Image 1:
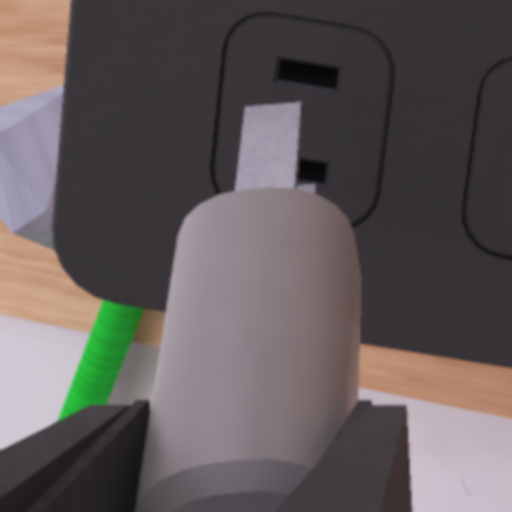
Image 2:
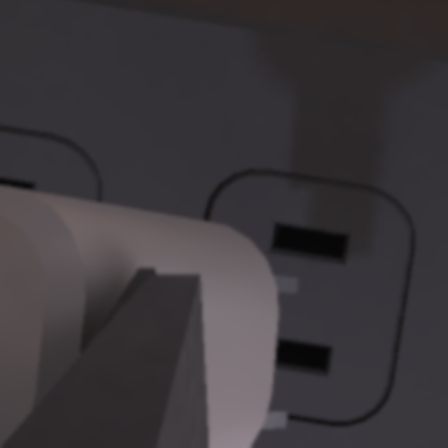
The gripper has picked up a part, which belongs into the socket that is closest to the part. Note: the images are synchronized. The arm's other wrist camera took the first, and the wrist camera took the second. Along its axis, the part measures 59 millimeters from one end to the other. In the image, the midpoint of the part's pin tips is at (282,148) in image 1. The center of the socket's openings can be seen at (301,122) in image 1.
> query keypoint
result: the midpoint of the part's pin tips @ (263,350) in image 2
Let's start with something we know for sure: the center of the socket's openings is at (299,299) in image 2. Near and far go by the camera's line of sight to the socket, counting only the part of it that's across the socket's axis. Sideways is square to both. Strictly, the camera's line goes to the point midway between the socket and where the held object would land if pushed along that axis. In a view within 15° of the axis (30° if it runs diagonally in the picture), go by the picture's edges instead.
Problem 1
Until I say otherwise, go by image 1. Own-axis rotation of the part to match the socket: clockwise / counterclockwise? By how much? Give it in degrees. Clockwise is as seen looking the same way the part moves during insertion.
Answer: Clockwise, 9.9 deg
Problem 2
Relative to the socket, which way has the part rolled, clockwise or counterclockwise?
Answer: Counterclockwise
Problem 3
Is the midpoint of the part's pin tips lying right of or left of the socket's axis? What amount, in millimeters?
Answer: Right, 1.3 mm
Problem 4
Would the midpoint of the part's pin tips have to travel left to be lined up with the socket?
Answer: Yes
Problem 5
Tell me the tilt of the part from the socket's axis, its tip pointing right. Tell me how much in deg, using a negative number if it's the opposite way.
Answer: -10.7
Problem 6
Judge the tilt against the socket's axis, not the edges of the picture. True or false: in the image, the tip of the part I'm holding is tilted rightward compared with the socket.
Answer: False
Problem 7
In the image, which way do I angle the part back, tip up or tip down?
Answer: Tip down
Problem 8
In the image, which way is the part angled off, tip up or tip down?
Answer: Tip up
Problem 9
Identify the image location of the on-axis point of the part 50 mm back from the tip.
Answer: (253,477)
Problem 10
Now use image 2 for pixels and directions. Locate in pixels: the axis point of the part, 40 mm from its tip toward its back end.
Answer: (73,345)
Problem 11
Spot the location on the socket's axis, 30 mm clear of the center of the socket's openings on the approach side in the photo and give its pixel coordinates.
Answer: (239,437)
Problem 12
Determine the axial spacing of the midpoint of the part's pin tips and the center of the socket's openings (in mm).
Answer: 12.7 mm
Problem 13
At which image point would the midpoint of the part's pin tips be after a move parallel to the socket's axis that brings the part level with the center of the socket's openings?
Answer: (287,297)
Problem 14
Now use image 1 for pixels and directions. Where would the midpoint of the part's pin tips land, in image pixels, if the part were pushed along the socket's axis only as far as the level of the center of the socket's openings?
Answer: (312,124)
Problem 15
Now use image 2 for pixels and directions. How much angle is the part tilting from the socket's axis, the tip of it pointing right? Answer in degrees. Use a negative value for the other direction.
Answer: 20.2
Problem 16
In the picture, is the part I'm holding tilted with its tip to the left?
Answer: No
